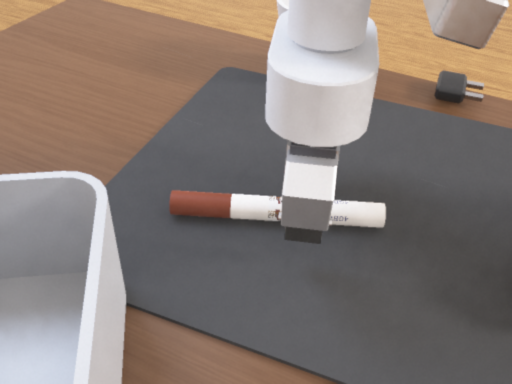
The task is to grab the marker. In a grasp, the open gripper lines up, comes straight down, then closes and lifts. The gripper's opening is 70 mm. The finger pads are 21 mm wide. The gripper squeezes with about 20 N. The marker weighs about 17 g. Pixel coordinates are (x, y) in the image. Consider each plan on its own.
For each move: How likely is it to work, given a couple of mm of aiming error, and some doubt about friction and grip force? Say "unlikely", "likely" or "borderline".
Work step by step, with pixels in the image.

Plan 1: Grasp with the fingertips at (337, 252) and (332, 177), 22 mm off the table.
Way in: clear.
Between the pads: nothing. They close 6 mm short of it.
Answer: unlikely

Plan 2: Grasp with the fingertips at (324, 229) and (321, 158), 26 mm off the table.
Way in: clear.
Between the pads: nothing. They close 10 mm short of it.
Answer: unlikely
